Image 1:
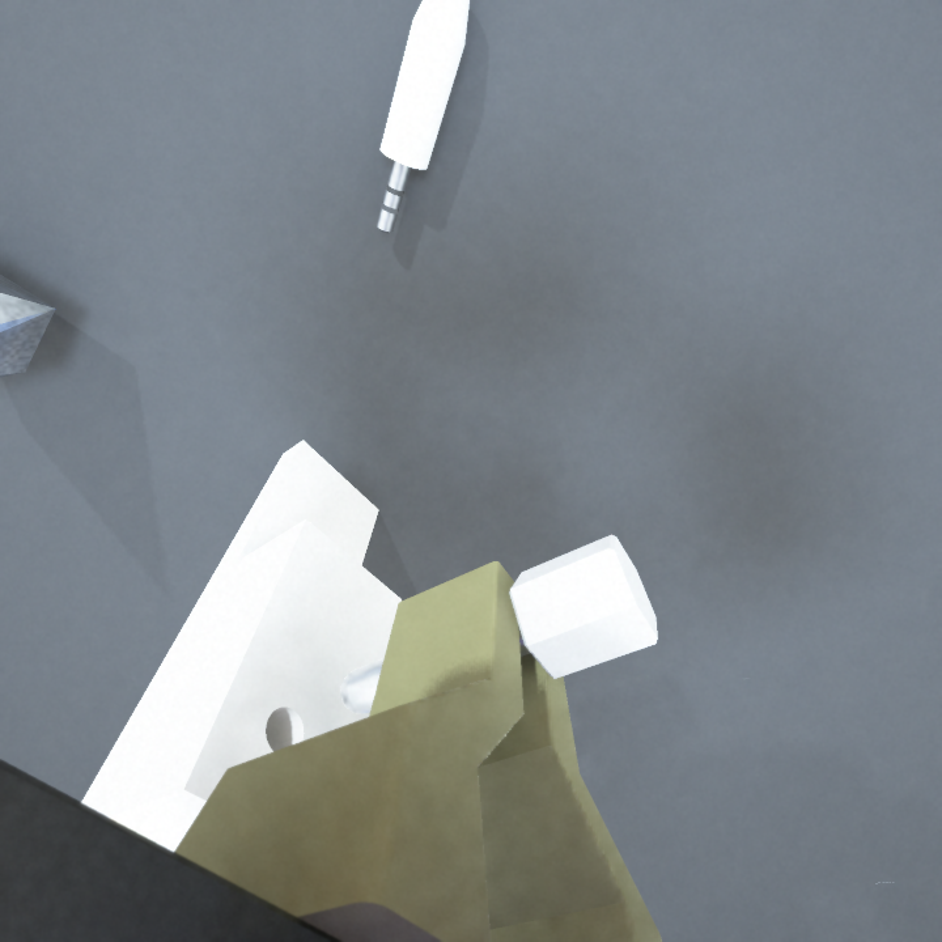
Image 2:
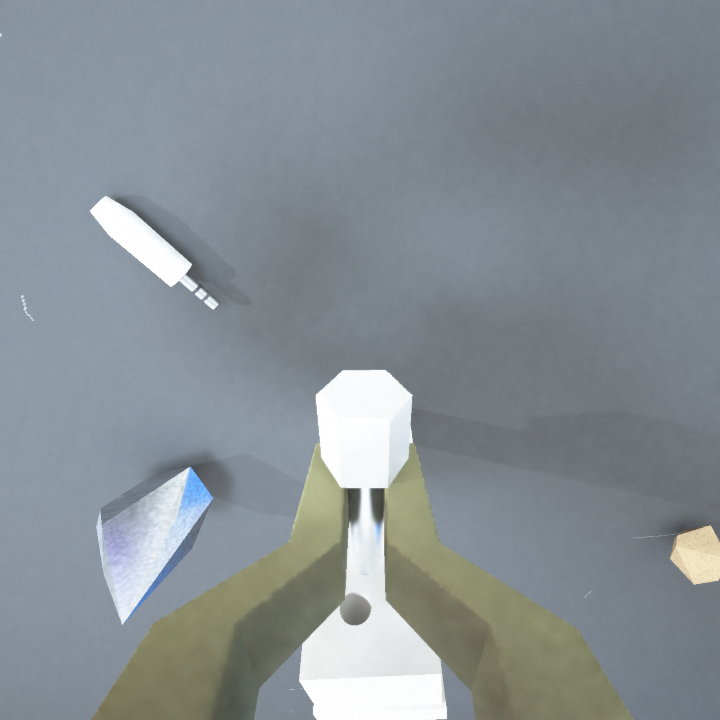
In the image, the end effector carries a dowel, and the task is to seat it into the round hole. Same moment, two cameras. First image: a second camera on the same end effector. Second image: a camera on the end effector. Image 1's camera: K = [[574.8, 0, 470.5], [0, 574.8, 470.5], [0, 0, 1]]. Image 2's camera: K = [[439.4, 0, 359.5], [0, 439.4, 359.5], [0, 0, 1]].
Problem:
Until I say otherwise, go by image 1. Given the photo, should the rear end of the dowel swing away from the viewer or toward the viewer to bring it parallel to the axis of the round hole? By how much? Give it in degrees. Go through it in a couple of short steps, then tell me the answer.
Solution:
If it were straight, the dowel would be seen about 46° from end-on
It's seen about 53° from end-on
Its rear end leans 53 - 46 = 7° away from the viewer, so its tip points toward the viewer
So: 7 deg toward
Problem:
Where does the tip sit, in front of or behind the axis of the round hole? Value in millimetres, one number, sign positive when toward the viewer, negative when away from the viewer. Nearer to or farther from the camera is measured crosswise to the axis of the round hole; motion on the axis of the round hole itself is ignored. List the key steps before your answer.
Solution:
Image 1: tip at (345, 696), round hole at (285, 731)
Image 2: tip at (367, 566), round hole at (355, 608)
Let g be the gap along the axis, d the offset away from image 1's camera, and s the offset downward in image 1
s ≈ -1.4 mm
In image 1 it looks 9.8 mm out along the axis: 0.64 g + 0.77 d + 0.01 s = 9.8
In image 2 it looks 5.1 mm across the axis (right is positive): 0.91 d + 0.42 s = 5.1
Solving: g = 7.8 mm, d = 6.3 mm
So: -6.3
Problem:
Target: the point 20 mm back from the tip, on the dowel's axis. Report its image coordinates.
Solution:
(452, 655)
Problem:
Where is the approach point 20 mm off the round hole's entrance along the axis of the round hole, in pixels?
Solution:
(379, 694)
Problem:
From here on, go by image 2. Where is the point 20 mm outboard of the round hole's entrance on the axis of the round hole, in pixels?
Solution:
(342, 564)
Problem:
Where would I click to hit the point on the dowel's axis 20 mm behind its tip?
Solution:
(365, 508)
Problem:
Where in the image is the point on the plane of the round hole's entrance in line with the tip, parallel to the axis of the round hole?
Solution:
(370, 583)
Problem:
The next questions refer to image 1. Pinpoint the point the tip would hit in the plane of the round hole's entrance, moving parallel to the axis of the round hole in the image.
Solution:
(312, 710)
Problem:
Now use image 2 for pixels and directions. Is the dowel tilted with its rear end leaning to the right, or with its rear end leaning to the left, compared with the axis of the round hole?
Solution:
right
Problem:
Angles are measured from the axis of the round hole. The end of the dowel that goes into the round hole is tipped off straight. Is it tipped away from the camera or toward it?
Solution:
toward
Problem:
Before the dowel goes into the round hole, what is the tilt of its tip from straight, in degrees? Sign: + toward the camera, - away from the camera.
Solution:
+3°
